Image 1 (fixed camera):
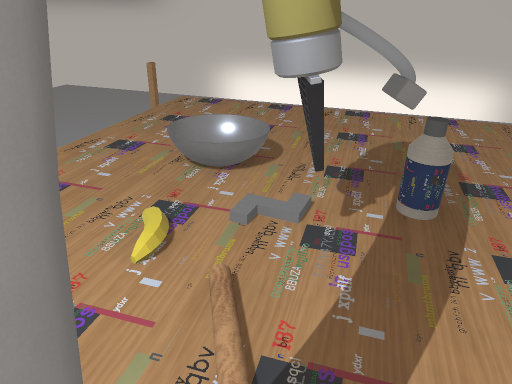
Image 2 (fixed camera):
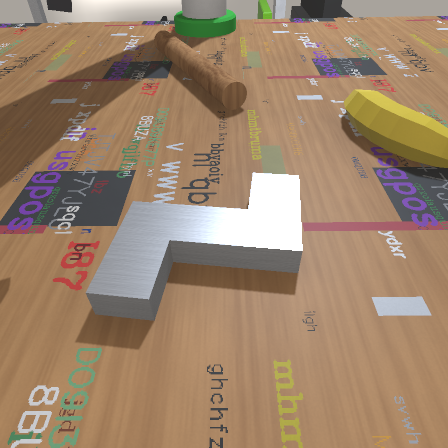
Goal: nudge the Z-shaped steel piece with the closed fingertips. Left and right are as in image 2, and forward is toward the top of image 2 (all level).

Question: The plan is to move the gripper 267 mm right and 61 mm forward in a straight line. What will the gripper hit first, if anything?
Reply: Nothing
